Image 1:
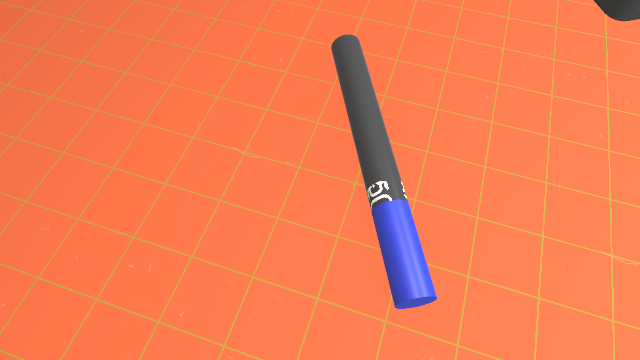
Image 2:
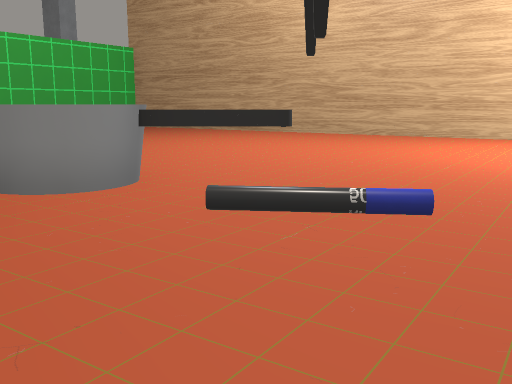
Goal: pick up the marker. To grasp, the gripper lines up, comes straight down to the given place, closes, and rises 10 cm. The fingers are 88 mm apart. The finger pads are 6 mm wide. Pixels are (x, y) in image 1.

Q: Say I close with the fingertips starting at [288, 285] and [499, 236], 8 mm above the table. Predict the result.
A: It's held firmly, and lifts cleanly.
